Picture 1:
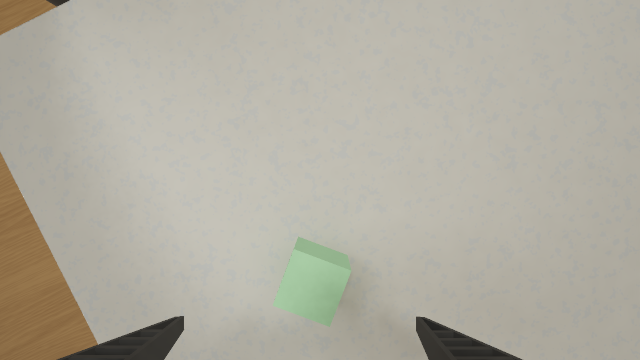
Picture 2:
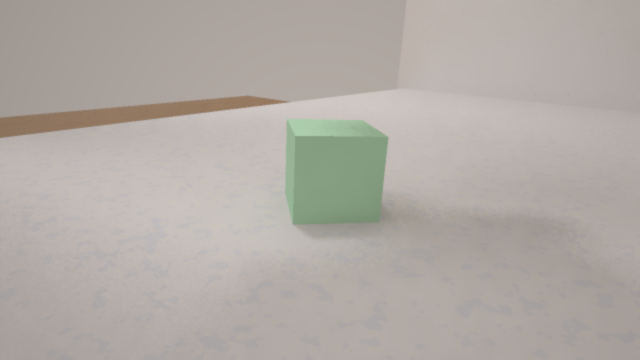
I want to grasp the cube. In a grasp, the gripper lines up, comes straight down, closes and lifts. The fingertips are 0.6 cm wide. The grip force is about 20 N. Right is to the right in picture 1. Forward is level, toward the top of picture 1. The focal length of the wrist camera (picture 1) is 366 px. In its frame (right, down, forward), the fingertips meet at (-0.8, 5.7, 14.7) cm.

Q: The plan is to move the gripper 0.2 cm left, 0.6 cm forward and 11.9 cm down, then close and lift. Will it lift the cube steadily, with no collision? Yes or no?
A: No

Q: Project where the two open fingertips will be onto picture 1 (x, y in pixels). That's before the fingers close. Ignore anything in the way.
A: (243, 242) and (371, 242)
